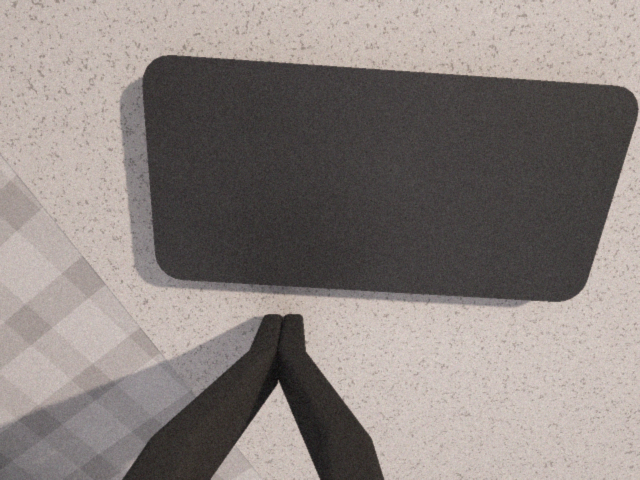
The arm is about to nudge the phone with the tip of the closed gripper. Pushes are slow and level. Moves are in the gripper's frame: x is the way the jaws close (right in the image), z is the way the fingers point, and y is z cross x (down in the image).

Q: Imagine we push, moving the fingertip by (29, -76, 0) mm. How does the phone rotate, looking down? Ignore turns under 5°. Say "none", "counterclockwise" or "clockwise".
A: clockwise

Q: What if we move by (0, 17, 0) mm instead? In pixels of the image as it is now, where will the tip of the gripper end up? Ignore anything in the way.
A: (285, 368)

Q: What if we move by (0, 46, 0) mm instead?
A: (287, 423)
